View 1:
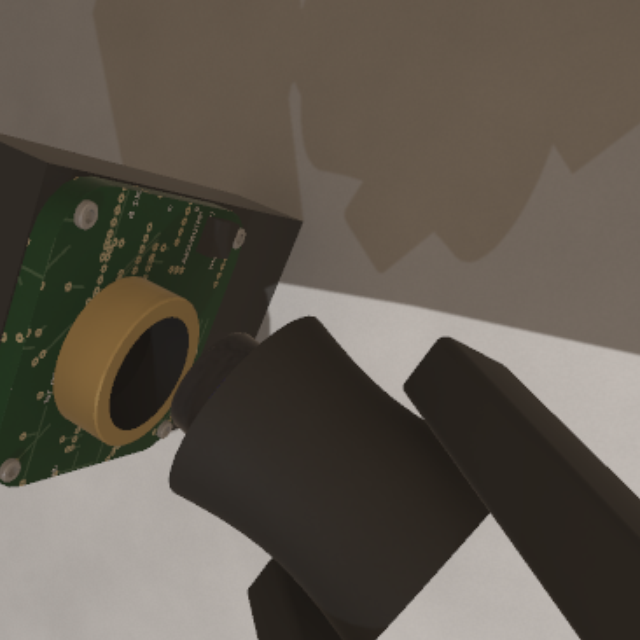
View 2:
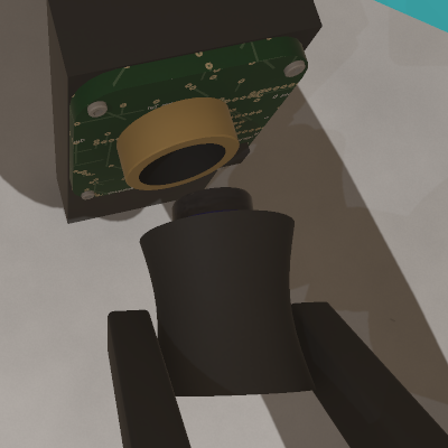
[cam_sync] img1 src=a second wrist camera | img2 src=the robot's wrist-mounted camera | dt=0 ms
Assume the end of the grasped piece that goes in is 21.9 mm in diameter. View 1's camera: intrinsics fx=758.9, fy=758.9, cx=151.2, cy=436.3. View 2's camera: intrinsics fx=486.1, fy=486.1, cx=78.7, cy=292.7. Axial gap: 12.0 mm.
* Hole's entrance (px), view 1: x=150, y=375
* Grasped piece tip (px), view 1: x=208, y=377
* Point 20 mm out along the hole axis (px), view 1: x=233, y=421
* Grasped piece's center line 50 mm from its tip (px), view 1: x=426, y=556
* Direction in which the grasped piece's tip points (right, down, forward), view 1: [-0.70, -0.62, 0.35]
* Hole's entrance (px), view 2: x=181, y=166
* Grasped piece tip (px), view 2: x=210, y=201
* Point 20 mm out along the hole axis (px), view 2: x=200, y=232
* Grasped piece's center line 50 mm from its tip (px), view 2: x=228, y=382
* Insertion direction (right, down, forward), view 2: [-0.23, -0.96, 0.16]
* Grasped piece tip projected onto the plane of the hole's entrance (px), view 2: x=199, y=162
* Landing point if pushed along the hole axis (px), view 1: x=159, y=350

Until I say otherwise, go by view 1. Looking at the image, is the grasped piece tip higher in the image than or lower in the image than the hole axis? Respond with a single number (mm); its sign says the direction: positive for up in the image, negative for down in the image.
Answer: +5.0

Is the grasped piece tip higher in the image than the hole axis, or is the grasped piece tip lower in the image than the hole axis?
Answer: Higher

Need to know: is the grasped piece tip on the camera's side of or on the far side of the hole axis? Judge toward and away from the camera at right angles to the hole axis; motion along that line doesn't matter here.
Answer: Camera's side

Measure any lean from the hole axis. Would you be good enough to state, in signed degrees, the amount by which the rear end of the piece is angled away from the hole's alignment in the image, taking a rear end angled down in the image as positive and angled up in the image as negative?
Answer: +10°

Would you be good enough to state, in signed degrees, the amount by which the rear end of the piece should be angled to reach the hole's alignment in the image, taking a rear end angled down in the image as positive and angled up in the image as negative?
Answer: -10°

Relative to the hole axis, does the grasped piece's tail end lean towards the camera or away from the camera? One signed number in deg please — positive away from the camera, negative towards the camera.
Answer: +3

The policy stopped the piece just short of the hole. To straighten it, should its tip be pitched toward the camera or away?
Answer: Its tip should be pitched away from the camera.
